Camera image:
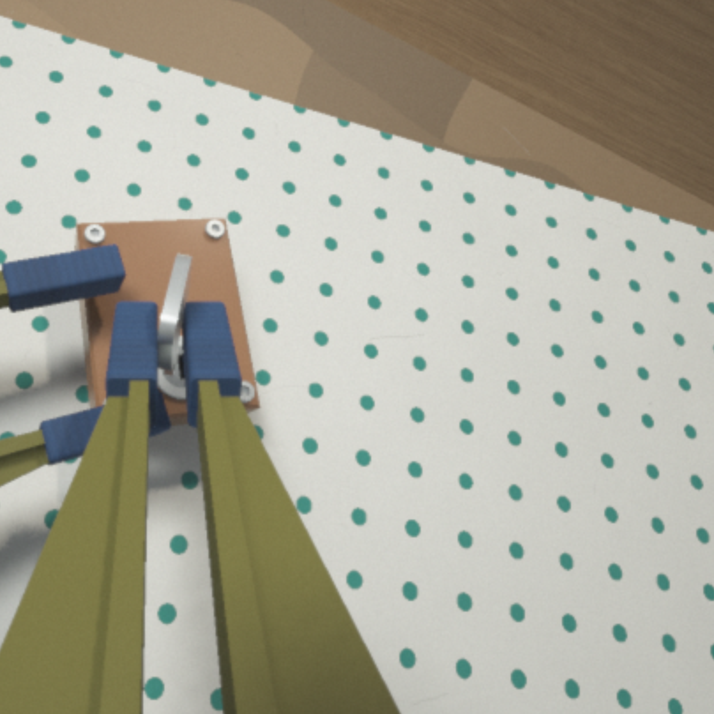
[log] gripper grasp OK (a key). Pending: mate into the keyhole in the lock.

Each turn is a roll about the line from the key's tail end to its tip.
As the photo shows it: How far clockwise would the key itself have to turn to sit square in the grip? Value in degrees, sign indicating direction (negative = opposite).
-12

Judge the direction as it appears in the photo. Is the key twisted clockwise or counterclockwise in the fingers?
clockwise

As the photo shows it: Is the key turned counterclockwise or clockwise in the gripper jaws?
clockwise
